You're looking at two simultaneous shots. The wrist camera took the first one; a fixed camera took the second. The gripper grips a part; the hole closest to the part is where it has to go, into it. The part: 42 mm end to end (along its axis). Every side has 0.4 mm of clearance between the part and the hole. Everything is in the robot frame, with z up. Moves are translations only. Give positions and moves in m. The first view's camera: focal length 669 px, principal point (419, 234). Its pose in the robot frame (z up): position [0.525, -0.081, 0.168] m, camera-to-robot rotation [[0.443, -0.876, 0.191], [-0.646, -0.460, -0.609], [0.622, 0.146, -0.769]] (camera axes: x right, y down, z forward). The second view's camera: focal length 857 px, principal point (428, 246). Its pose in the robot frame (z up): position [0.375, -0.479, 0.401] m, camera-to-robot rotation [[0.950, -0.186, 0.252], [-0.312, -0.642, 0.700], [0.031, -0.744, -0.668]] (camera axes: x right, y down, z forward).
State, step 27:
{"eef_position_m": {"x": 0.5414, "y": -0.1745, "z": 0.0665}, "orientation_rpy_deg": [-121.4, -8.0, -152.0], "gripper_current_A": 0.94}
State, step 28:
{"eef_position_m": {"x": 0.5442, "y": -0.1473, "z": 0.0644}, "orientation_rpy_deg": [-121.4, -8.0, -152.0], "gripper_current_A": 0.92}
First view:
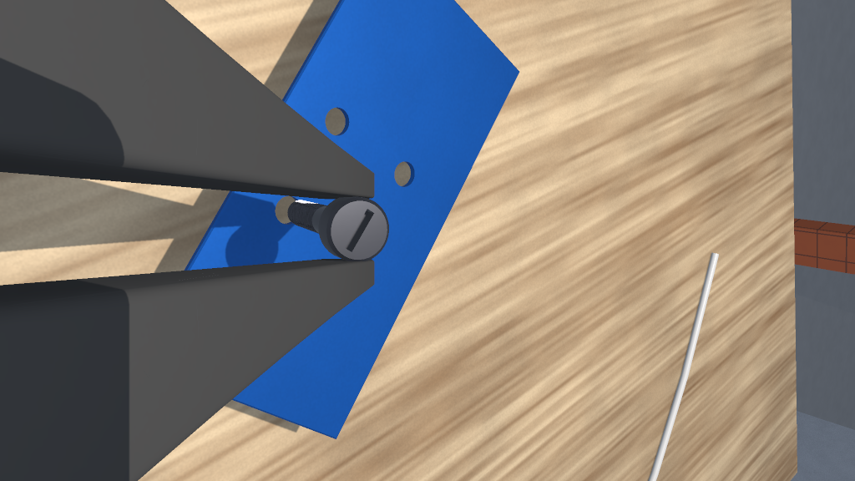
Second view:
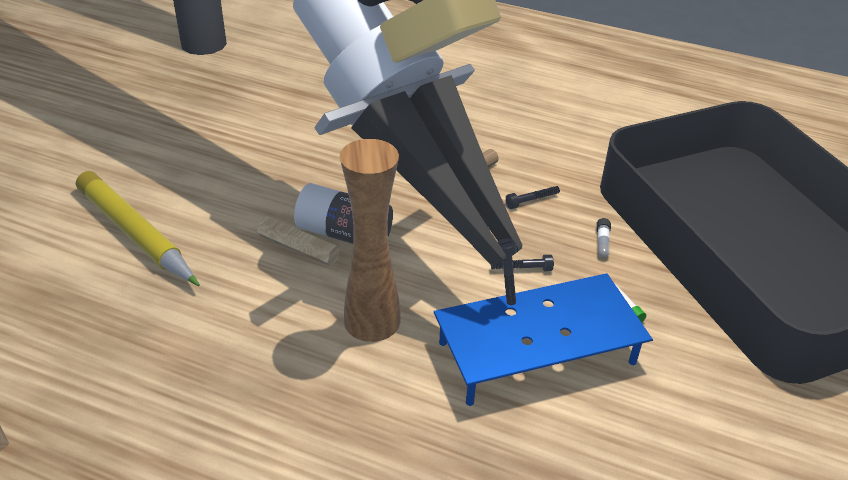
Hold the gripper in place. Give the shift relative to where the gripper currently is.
{"x": 0.0000, "y": 0.0000, "z": 0.0000}
